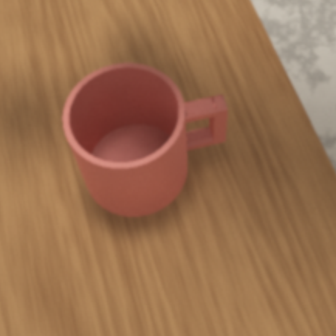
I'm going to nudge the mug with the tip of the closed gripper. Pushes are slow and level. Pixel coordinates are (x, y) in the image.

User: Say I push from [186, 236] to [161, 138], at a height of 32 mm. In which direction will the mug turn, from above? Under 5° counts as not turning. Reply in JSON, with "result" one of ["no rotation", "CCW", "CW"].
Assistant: {"result": "CCW"}
